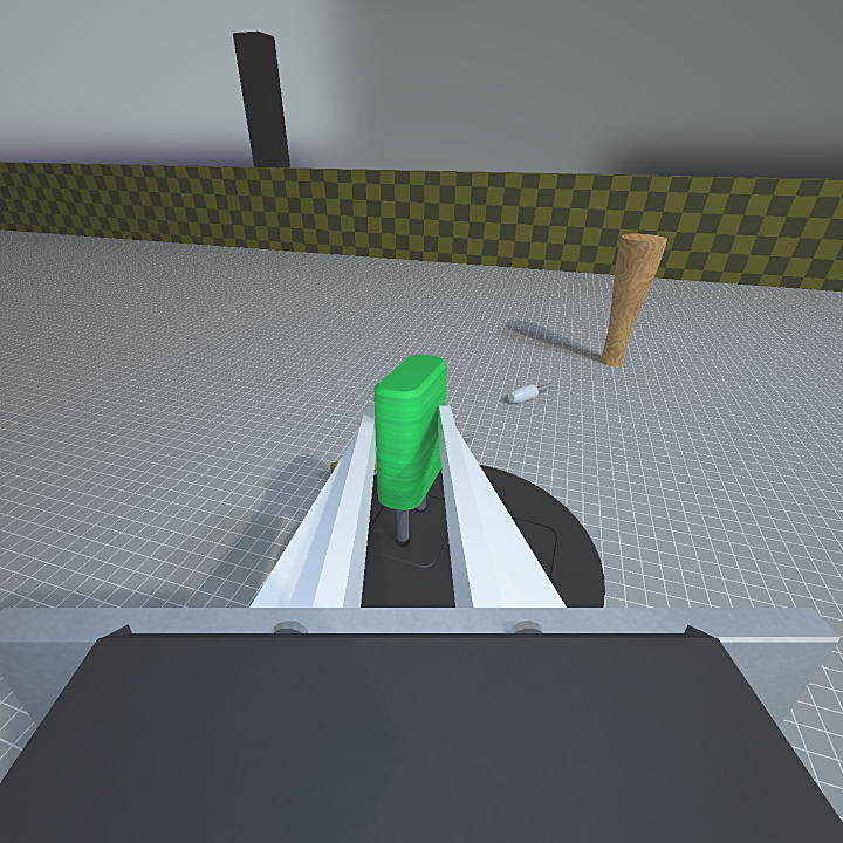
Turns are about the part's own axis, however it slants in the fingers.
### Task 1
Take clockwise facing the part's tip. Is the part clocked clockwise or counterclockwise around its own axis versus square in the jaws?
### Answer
counterclockwise
